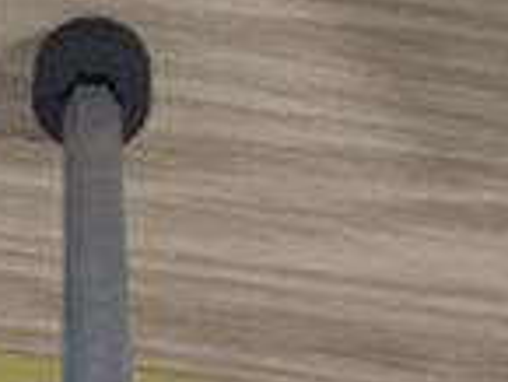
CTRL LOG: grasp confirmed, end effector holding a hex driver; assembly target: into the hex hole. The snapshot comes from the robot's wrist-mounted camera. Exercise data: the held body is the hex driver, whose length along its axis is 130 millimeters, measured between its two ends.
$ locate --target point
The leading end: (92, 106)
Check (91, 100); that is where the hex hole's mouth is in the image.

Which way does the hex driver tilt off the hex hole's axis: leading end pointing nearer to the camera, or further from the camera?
nearer
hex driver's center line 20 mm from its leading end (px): (93, 207)
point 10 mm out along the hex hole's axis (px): (89, 144)
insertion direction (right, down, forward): [-0.01, -0.46, 0.89]
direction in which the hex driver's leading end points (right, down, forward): [-0.03, -0.50, 0.87]
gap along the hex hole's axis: 1.3 mm
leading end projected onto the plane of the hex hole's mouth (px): (92, 101)
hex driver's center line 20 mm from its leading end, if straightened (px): (88, 199)
